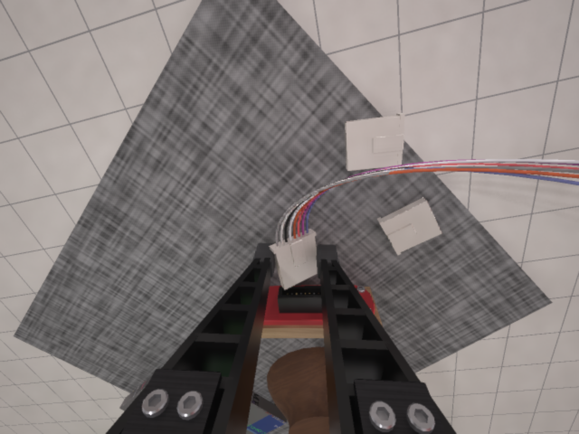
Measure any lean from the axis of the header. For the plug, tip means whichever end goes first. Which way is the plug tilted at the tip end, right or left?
Right

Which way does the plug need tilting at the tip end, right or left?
Left

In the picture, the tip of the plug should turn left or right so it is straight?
left

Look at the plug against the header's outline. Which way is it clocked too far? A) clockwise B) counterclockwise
B

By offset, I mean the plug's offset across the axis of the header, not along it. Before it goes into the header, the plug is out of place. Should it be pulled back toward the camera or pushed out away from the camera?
Pulled back

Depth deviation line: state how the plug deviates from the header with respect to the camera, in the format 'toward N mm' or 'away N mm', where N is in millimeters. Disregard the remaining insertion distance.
away 2 mm

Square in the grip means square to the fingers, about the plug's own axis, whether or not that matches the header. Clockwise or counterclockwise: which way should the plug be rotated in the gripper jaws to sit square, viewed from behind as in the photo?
Clockwise

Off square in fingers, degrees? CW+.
-31°

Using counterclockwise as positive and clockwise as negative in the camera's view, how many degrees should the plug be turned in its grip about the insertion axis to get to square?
-31°
